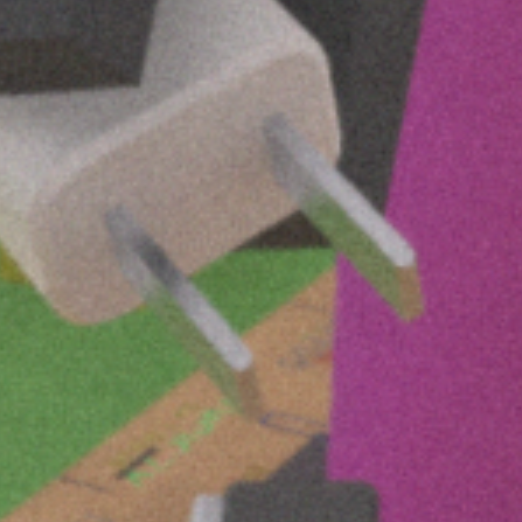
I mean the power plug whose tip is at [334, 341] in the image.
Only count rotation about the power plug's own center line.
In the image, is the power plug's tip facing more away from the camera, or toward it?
toward
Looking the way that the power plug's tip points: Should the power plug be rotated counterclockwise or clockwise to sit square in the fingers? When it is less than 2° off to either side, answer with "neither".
clockwise
